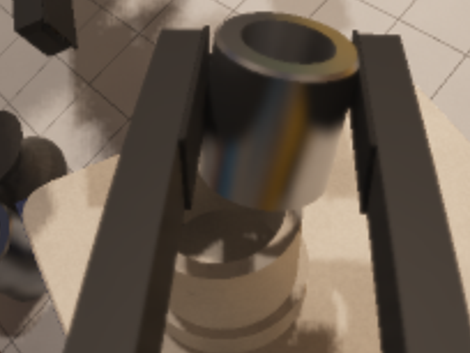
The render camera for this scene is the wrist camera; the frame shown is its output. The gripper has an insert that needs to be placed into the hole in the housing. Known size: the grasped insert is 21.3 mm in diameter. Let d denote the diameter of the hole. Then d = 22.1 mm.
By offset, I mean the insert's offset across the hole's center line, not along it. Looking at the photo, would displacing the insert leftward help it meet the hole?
Yes

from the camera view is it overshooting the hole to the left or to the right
to the right

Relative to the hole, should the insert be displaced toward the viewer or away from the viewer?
Toward the viewer

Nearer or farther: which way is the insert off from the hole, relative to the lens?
Farther

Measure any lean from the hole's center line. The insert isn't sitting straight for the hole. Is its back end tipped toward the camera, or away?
Away

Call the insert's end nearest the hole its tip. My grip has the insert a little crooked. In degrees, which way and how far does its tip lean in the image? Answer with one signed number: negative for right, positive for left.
10°

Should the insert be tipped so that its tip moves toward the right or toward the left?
Its tip should move toward the right.

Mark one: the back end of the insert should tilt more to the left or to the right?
left
